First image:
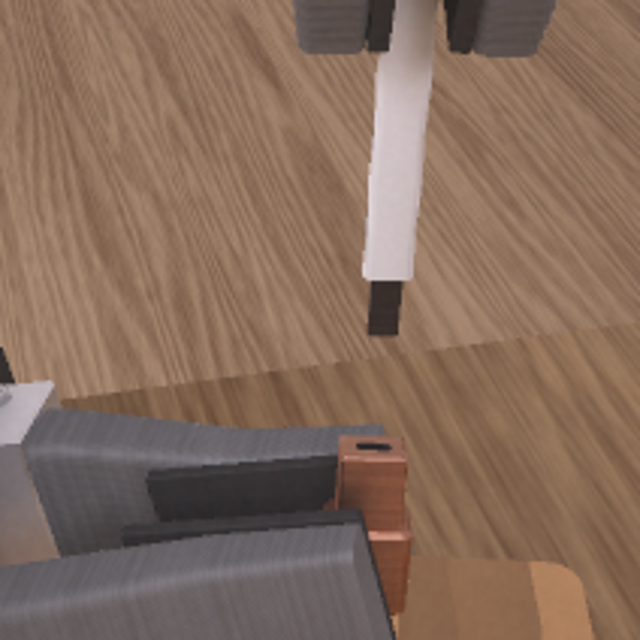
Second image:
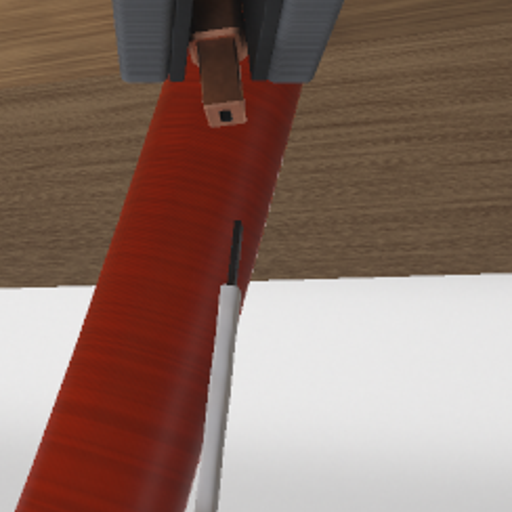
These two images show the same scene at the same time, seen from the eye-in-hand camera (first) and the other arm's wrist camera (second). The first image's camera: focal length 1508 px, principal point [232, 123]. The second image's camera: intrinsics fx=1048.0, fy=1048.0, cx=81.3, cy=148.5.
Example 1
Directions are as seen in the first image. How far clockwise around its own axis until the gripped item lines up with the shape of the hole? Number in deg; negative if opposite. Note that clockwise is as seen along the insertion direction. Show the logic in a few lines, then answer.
Across its tip, its midline runs from [367, 333] to [397, 333]
Matched to the hole, that would run from [367, 333] to [397, 333]
So it's rolled about 0°
Final answer: 0

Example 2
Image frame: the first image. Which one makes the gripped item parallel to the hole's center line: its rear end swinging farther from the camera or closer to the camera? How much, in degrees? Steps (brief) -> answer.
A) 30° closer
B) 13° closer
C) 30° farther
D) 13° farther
If it were straight, the gripped item would be seen about 62° from end-on
It's seen about 49° from end-on
Its rear end leans 62 - 49 = 13° closer to the camera, so its tip points farther from the camera
Final answer: D
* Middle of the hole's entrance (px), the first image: [373, 446]
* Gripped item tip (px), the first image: [382, 333]
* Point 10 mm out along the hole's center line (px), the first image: [379, 380]
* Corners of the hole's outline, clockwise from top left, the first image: [356, 442], [390, 444], [391, 450], [357, 449]
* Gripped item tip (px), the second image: [238, 224]
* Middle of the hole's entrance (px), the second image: [225, 116]
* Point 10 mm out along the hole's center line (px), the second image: [233, 179]
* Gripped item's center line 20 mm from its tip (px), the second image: [222, 364]
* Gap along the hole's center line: 16.7 mm
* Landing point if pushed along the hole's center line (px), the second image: [225, 115]
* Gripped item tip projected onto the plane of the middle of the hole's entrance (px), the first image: [372, 446]
